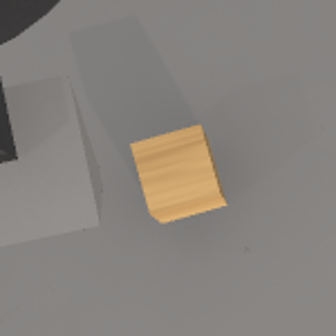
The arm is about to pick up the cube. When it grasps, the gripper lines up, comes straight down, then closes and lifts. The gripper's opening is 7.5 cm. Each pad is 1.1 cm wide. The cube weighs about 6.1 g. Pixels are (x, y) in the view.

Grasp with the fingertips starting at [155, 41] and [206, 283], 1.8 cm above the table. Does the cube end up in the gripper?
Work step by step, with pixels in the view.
Way in: clear.
The fingers overlap it by 0.4 cm from their tips.
Width at the pads: 2.1 cm
Once gripped, the pads press on it head-on.
Weight: about 6.1 g
Center of mass: [180, 175], 0.2 cm horizontally from the middle of where it's gripped
The pads can hold that.
Answer: Yes.
